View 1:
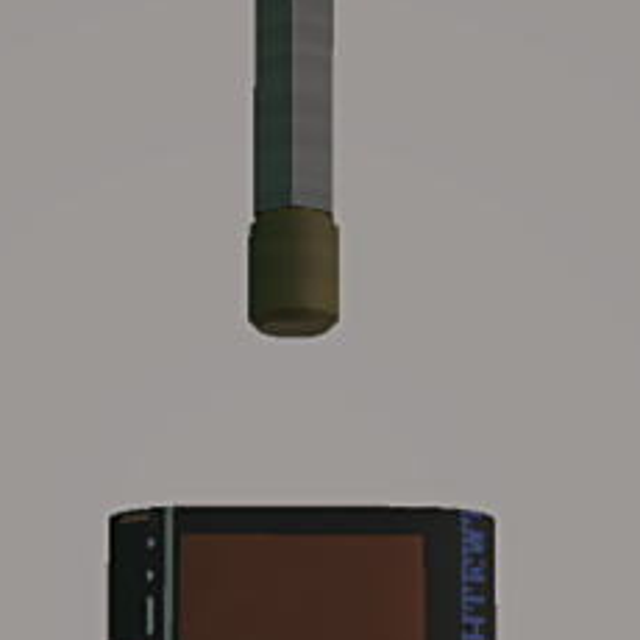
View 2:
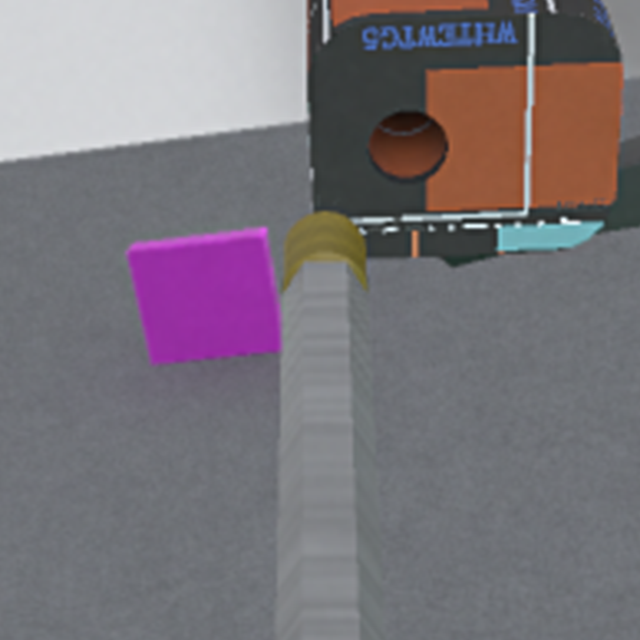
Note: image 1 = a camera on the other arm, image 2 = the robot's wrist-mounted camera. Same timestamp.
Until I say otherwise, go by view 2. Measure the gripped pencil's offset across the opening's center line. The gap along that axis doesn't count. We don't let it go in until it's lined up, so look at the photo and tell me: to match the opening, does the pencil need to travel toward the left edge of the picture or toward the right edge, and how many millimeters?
Toward the right edge, 10.0 mm

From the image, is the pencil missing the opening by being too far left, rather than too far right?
Yes

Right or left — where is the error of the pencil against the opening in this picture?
Left
